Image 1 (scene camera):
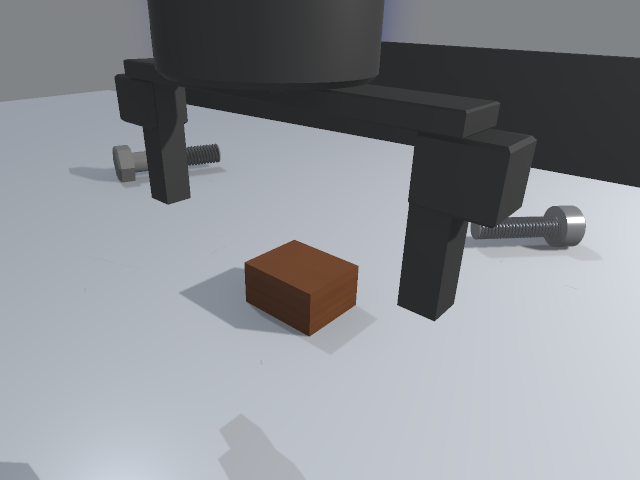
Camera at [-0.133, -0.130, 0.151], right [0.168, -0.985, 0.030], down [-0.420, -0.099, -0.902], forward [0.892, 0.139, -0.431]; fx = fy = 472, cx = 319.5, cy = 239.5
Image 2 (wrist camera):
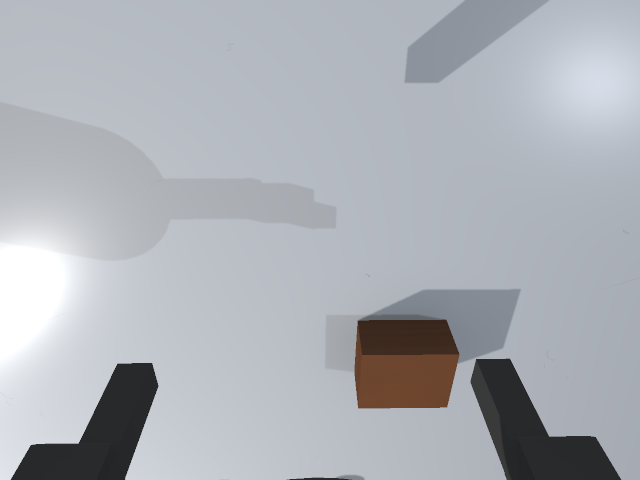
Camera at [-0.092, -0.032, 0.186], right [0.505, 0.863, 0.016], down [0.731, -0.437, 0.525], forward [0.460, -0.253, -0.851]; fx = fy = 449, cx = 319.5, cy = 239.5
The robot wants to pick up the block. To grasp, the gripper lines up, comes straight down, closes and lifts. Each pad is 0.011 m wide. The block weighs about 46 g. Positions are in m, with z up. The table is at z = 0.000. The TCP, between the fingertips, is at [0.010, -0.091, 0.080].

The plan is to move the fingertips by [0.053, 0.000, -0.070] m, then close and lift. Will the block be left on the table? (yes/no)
yes

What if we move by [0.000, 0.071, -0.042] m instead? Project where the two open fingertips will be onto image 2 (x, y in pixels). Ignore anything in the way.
[334, 218] and [617, 216]

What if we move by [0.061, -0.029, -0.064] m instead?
[225, 368] and [424, 365]

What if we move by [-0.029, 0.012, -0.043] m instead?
[161, 229] and [442, 227]

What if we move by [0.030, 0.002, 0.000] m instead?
[214, 420] and [506, 416]

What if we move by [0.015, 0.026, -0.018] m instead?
[252, 335] and [539, 332]

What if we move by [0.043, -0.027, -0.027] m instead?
[193, 405] and [431, 402]
